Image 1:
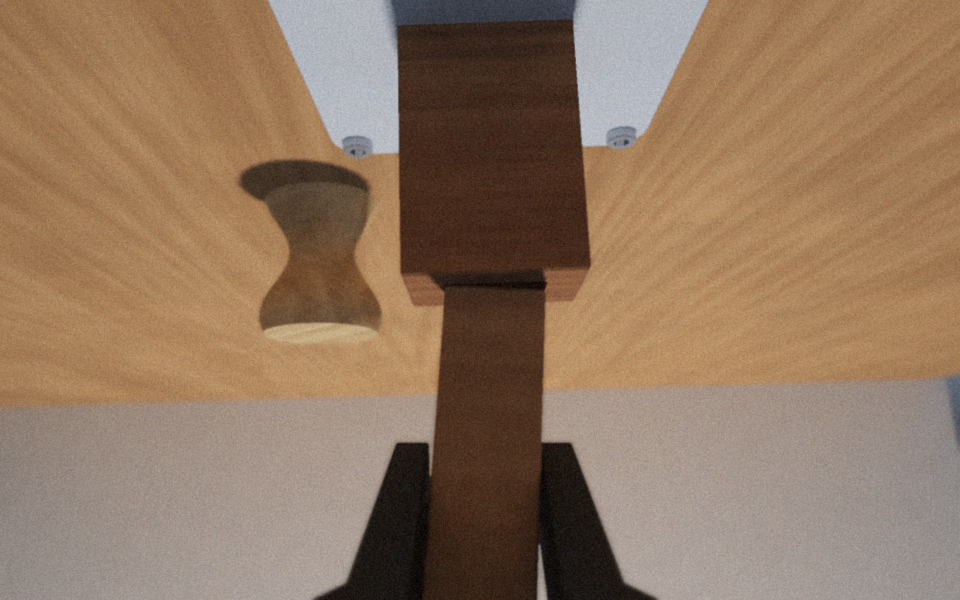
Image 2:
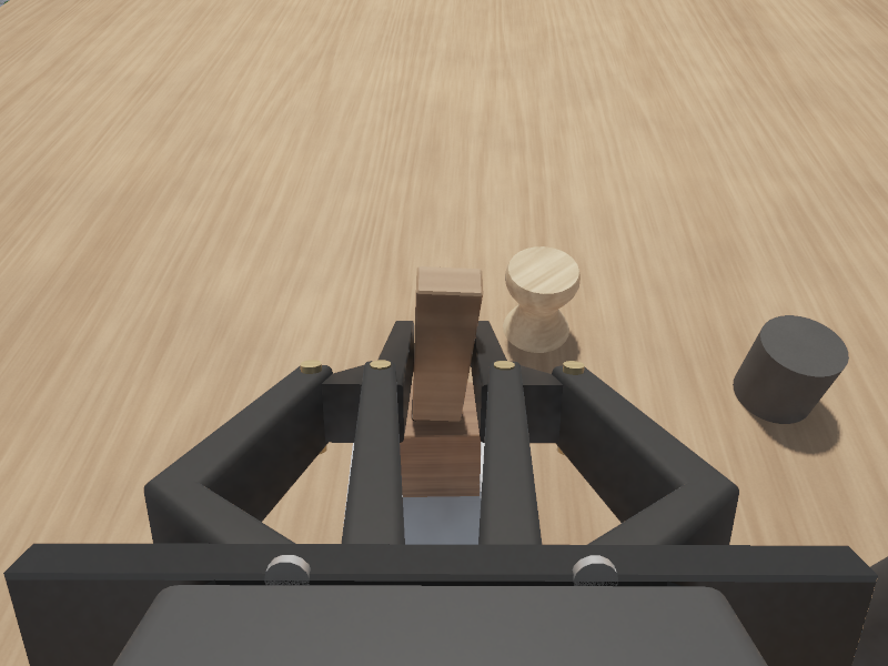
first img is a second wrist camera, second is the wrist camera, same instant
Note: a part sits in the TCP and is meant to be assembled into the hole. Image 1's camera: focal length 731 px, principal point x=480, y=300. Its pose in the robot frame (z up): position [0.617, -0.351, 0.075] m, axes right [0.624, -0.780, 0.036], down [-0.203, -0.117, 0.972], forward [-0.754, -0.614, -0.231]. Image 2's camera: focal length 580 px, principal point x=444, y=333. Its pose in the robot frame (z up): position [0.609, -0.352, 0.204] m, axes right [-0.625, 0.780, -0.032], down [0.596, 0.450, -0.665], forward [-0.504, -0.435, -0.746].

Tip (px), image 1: x=495, y=295
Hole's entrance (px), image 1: x=494, y=289
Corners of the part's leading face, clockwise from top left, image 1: x=448, y=284, x=542, y=289, x=538, y=305, x=450, y=300
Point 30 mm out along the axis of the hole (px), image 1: x=502, y=479
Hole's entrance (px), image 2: x=436, y=408
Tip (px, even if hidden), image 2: x=436, y=409
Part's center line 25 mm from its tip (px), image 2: x=440, y=368
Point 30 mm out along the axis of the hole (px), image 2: x=432, y=349
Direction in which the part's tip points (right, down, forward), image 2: [-0.06, 0.59, 0.81]
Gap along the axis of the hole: 1.2 mm
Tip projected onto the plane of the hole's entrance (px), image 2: x=436, y=411
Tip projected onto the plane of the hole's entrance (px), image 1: x=494, y=288

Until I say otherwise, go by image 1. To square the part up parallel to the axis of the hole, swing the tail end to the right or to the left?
Right

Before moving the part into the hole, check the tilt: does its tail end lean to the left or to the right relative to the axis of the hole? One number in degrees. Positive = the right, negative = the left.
-5.0

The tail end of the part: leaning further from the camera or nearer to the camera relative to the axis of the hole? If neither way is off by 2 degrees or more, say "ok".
Nearer

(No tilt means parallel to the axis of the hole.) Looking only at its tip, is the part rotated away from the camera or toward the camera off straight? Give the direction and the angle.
Away from the camera, 5.7°

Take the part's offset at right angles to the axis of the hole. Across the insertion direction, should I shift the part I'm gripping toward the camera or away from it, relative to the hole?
I should shift it away from the camera.

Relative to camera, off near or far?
Near
